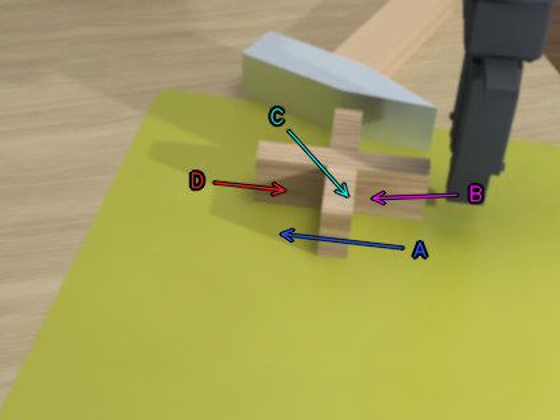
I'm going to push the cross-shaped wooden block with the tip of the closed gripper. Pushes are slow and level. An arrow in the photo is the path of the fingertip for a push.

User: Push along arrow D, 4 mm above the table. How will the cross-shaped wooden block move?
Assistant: It slides along with almost no turn.
